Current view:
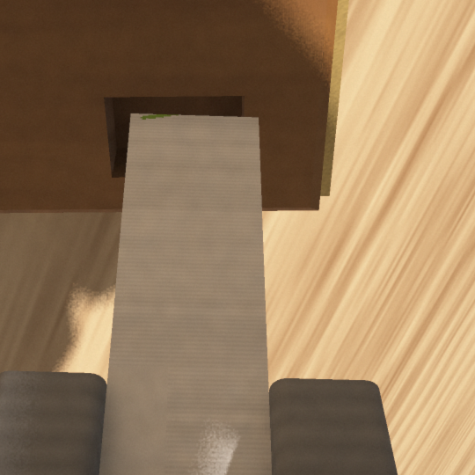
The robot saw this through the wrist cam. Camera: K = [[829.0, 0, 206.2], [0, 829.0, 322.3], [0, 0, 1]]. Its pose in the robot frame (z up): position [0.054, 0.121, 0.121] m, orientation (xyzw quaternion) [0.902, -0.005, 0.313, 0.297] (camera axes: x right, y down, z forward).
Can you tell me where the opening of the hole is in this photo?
(175, 138)
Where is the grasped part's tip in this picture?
(194, 140)
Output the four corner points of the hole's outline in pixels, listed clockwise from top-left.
(103, 97), (244, 95), (242, 176), (111, 177)
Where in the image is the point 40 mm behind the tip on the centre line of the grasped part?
(187, 419)
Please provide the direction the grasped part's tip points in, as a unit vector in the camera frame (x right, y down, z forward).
[0.01, -0.83, 0.56]
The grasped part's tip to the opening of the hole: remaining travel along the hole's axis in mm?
10.2 mm
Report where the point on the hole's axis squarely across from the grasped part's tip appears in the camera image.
(173, 175)
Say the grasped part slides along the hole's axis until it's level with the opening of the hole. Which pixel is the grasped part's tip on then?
(195, 104)
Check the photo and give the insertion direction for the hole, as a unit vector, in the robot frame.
[0.56, 0.13, -0.82]
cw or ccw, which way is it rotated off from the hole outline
cw
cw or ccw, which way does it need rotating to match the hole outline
ccw
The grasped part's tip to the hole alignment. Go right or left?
left
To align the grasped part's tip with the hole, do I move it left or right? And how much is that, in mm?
left, 2.5 mm
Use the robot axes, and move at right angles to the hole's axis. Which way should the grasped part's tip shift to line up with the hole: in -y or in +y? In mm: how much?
-y, 5.5 mm
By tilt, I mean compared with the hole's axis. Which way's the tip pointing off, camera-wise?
Toward the camera.
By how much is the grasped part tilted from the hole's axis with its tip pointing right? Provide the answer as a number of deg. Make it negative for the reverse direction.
-1
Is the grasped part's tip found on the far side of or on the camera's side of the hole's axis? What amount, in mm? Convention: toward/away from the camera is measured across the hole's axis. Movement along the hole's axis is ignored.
camera's side, 5.3 mm
